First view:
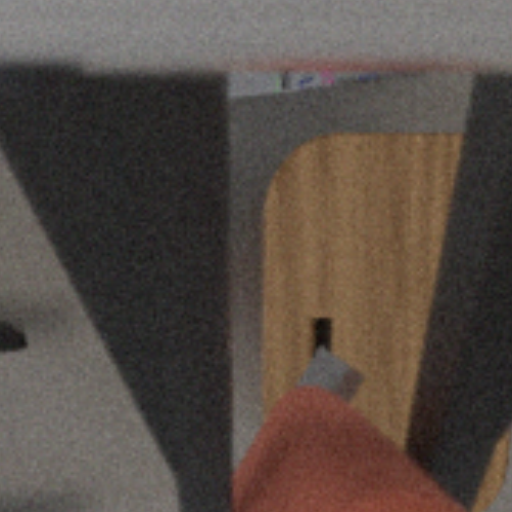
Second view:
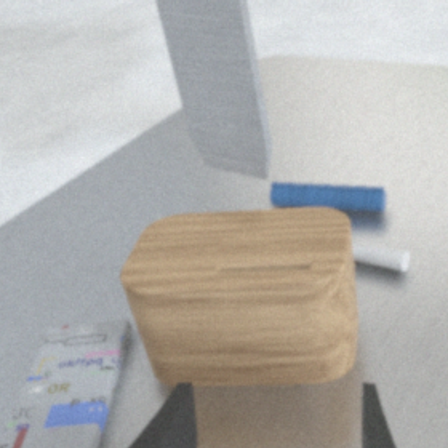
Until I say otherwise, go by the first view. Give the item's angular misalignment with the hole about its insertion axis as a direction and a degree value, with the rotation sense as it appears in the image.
clockwise 31 deg
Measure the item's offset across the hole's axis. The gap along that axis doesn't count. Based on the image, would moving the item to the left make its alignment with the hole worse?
Yes
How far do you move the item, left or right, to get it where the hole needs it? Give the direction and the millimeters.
8 mm right
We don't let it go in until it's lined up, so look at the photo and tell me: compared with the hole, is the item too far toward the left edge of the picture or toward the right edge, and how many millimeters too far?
Toward the left edge, 8 mm
